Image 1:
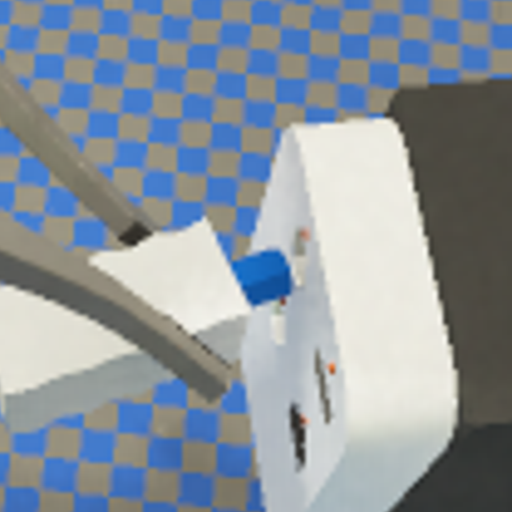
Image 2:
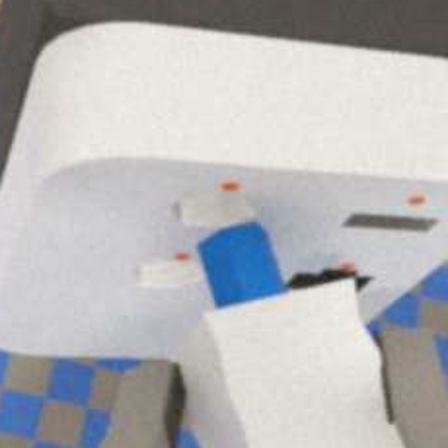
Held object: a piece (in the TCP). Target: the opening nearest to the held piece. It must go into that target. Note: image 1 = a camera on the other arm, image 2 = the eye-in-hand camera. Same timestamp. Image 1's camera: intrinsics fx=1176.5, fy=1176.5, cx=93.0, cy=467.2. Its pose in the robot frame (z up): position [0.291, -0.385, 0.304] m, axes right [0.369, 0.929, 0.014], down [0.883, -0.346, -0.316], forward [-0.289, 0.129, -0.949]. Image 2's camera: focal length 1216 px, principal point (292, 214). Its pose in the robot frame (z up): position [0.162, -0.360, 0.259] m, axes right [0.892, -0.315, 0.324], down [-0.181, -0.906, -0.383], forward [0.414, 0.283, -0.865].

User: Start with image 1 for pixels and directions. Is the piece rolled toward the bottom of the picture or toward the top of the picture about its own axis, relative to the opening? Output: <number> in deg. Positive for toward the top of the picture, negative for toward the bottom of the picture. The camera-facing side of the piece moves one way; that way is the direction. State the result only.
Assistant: 2

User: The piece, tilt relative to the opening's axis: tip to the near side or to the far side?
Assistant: far side

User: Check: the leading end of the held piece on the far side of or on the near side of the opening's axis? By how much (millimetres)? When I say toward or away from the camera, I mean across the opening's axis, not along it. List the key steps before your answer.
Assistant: Image 1: tip at (281, 270), opening at (298, 258)
Image 2: tip at (231, 236), opening at (212, 210)
Let g be the gap along the axis, d the offset away from image 1's camera, and s the offset downward in image 1
s ≈ 1.9 mm
In image 1 it looks 2.9 mm out along the axis: 0.97 g + 0.23 d = 2.9
In image 2 it looks 2.1 mm across the axis (right is positive): -0.69 d + 0.72 s = 2.1
Solving: g = 3.2 mm, d = -1.1 mm
Answer: 1.1 mm to the near side

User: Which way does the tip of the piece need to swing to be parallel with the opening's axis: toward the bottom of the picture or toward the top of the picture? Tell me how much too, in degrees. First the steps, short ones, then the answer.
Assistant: Tip at (281, 270)
30 mm back along its center line: (114, 327)
If it were straight, that would be at (103, 287)
The difference has a component of 40.7 px toward the bottom of the picture
At about 6.12 px/mm, that's 40.7 / 6.12 = 6.7 mm
Its back end leans asin(6.7 / 30) = 13° that way, so its tip points toward the top of the picture
Answer: 13° down
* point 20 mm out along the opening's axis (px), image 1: (180, 269)
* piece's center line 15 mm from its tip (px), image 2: (269, 352)
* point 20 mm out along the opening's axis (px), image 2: (220, 370)
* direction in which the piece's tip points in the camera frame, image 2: [-0.31, -0.90, 0.30]
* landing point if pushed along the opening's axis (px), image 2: (230, 211)
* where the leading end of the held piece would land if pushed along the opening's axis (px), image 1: (301, 269)

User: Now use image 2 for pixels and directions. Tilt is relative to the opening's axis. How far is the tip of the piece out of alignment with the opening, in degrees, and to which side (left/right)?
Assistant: 14 degrees, left

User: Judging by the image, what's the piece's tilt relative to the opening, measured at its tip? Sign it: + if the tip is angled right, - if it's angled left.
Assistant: -14°
